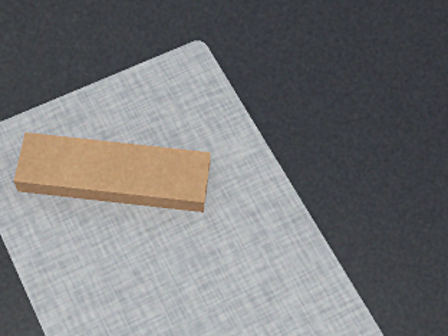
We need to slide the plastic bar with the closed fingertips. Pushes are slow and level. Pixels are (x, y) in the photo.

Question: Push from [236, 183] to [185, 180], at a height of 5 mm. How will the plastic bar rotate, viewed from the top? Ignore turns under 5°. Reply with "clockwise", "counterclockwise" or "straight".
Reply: straight
